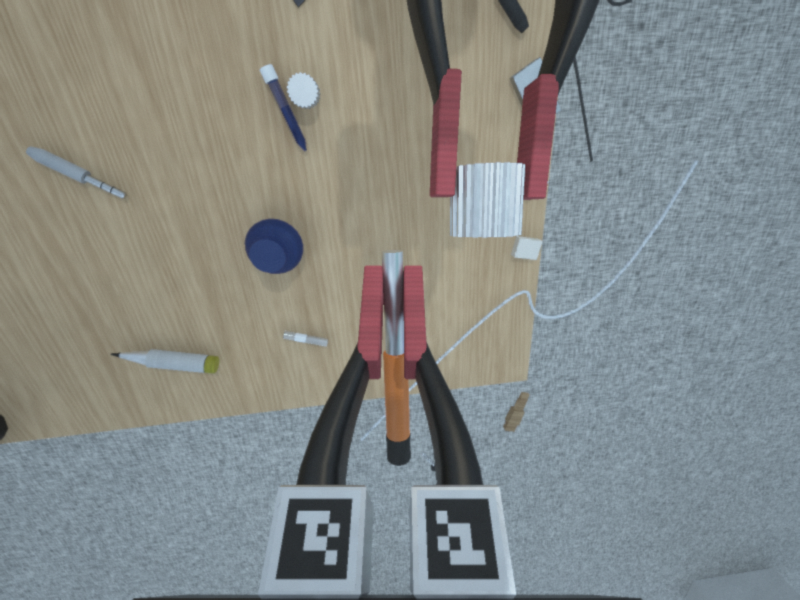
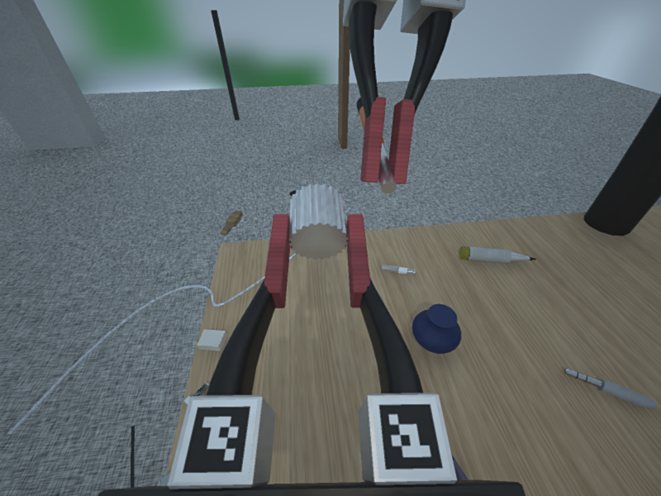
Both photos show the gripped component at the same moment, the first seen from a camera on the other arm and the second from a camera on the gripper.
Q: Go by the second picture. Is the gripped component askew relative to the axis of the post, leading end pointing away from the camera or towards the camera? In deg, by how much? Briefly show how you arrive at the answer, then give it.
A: If it were straight, the gripped component would be seen about 42° from end-on
It's seen about 45° from end-on
Its rear end leans 45 - 42 = 3° away from the camera, so its leading end points towards the camera
So: towards, 3°
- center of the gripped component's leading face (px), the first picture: (484, 234)
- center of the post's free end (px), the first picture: (392, 251)
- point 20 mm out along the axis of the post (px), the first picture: (389, 184)
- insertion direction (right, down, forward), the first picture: [0.03, 0.96, 0.28]
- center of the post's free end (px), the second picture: (388, 187)
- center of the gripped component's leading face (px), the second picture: (317, 204)
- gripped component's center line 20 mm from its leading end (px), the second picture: (318, 240)
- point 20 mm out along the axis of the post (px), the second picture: (398, 221)
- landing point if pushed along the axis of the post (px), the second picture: (316, 198)
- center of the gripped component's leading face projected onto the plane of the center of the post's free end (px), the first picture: (484, 245)
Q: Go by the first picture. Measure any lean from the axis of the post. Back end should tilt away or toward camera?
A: toward
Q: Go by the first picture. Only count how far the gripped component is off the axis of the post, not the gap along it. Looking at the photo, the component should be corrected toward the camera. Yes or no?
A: Yes
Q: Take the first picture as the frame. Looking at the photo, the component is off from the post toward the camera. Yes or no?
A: No
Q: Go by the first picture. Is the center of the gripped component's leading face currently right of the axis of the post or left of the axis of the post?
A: right
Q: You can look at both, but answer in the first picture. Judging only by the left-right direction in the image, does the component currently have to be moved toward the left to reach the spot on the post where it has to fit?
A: Yes
